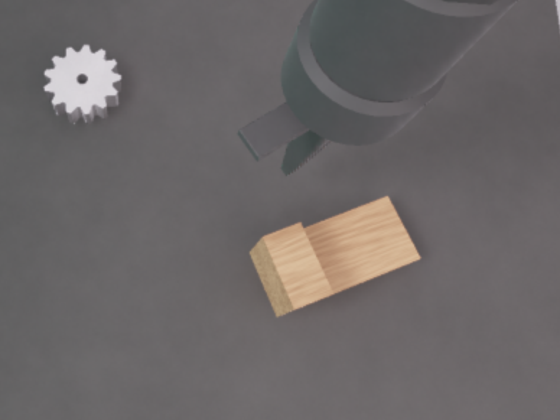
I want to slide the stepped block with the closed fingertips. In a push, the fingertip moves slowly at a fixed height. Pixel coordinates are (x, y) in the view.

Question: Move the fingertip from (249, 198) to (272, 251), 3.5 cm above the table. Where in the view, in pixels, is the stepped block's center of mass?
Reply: (319, 259)

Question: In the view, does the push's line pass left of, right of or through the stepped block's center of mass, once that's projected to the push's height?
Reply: Left of it

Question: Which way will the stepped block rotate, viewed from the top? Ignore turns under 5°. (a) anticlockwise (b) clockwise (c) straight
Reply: a
